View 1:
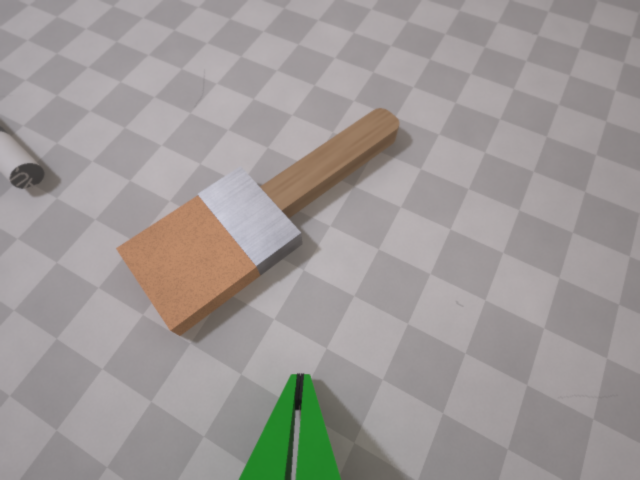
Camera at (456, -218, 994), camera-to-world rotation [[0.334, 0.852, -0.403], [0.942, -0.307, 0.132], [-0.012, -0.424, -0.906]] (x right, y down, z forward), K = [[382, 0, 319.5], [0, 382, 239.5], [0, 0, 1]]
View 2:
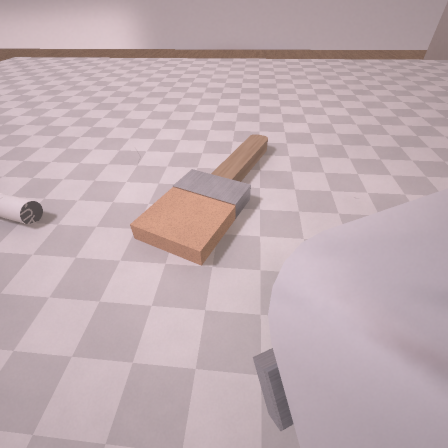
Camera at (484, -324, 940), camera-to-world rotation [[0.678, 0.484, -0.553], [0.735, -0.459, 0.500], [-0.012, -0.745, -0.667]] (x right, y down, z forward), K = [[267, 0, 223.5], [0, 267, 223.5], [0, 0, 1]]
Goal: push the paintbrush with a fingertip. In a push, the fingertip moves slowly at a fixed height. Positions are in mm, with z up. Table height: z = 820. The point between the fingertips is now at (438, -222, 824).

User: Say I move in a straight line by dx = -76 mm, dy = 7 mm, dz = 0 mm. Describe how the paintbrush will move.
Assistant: It slides along with almost no turn.
